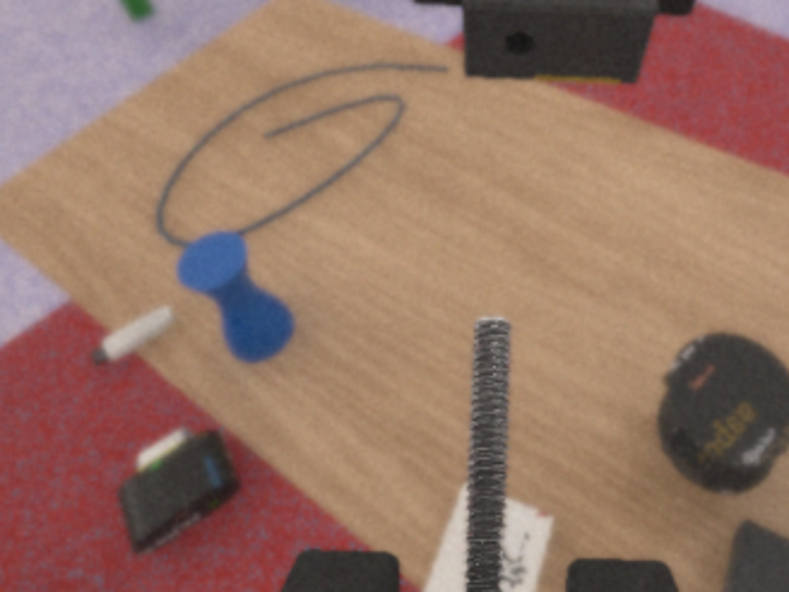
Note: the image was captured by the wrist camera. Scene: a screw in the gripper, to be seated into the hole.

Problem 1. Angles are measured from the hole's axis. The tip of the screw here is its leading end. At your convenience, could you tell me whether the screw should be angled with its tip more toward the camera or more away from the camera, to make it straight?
Away
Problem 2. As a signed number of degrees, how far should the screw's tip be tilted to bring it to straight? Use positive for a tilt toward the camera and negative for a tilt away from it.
-2°
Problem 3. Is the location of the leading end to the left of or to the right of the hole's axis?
left
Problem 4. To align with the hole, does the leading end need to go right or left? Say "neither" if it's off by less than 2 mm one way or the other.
right
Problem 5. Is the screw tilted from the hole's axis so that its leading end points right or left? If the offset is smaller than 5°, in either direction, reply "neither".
neither
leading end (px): (493, 322)
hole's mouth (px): (519, 45)
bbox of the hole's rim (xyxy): [503, 34, 534, 56]
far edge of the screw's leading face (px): (493, 329)
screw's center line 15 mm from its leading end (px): (488, 455)
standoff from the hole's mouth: 49.0 mm
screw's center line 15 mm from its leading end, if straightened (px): (488, 454)
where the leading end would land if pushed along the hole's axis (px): (504, 46)
